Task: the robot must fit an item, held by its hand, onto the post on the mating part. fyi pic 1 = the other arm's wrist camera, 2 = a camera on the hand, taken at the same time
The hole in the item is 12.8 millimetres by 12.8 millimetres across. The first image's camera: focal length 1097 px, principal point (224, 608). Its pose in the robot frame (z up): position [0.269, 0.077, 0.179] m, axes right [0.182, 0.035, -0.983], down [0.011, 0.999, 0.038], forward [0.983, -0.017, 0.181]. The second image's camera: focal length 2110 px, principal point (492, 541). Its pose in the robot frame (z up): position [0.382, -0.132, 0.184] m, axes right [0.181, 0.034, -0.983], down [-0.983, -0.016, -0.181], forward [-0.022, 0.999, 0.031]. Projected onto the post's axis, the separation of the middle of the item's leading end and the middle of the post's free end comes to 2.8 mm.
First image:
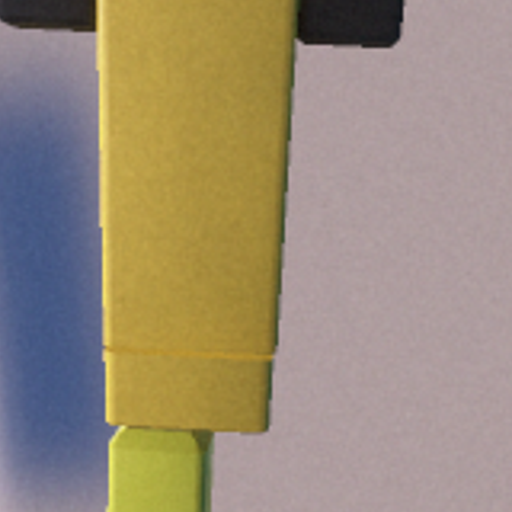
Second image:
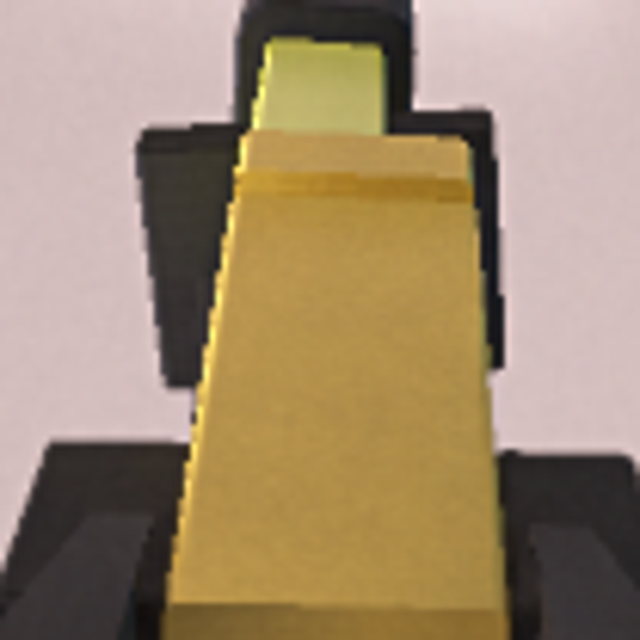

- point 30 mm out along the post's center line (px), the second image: (302, 350)
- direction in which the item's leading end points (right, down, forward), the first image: [-0.04, 0.86, 0.51]

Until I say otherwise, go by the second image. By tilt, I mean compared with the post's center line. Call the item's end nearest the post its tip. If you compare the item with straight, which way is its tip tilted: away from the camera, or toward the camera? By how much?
Toward the camera, 6 degrees

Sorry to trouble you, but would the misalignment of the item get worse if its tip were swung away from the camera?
No
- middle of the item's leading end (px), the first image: (193, 401)

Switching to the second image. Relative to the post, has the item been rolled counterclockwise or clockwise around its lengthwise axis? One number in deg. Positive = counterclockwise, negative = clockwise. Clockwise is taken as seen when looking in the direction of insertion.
2
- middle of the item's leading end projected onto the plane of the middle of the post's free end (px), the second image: (354, 227)
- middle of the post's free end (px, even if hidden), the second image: (313, 223)
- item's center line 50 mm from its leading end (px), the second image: (341, 555)
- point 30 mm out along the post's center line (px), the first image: (170, 163)
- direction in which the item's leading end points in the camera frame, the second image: [-0.04, -0.54, 0.84]
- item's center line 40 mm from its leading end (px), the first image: (201, 37)
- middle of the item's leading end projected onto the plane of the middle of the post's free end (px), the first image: (192, 424)
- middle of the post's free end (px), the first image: (163, 422)

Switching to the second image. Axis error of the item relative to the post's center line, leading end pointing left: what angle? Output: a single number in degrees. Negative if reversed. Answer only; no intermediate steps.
0

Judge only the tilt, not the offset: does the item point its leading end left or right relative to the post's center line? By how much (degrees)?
0°
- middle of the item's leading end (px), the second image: (354, 238)

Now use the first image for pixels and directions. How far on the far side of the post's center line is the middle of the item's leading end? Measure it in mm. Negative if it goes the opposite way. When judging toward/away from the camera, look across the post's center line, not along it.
-0.6
